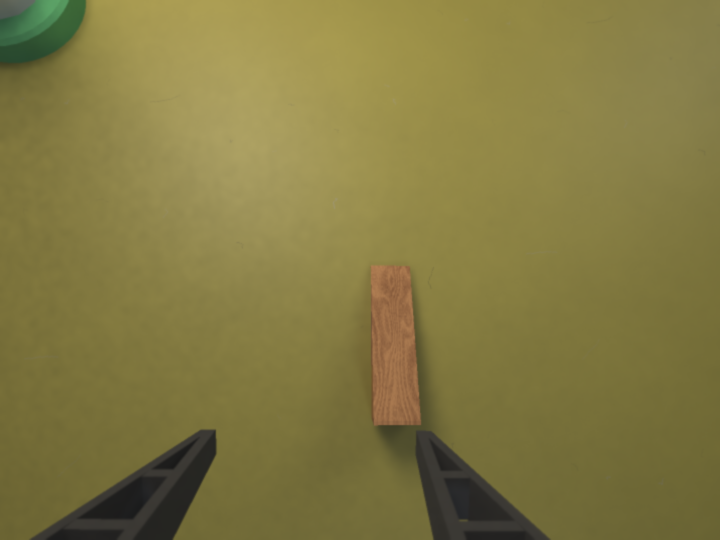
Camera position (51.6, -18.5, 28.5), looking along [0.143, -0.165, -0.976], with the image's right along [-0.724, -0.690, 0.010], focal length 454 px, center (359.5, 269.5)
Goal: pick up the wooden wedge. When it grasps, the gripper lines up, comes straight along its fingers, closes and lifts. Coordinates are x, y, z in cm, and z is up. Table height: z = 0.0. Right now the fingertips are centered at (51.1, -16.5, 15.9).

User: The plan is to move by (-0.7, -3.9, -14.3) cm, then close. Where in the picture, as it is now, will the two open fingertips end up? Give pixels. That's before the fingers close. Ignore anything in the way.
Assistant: (348, 362) and (437, 363)

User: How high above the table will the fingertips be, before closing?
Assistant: 1.6 cm

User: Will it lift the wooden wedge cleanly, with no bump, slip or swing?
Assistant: Yes
